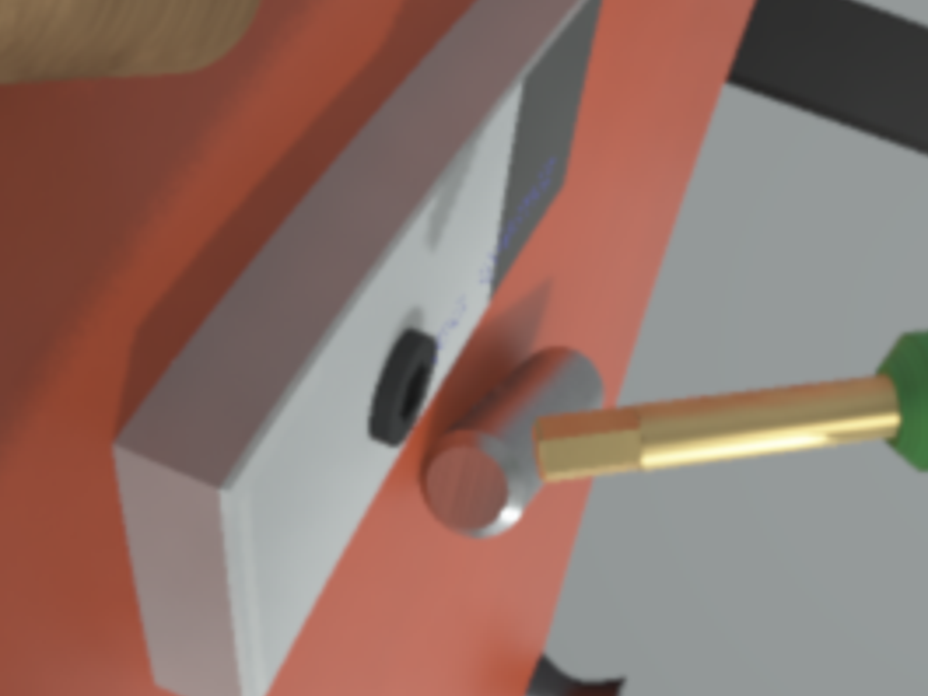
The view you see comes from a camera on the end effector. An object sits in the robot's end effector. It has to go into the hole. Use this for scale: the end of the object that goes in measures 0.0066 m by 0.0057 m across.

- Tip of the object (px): (536, 450)
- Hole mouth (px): (413, 391)
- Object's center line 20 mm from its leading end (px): (733, 425)
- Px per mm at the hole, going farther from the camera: 2.4
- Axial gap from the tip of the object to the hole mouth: 14 mm
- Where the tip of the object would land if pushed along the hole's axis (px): (404, 400)
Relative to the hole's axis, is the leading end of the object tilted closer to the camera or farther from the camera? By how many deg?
15.4° closer
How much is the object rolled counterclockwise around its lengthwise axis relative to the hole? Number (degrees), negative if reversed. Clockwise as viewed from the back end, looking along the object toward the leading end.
-2.0
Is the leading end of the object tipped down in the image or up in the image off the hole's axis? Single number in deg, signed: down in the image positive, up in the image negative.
26.6
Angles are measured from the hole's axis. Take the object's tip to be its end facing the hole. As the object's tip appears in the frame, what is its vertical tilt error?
Tip tilted down
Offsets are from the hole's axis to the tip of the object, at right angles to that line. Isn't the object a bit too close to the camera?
Yes
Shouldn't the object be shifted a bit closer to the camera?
No
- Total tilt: 30.5°
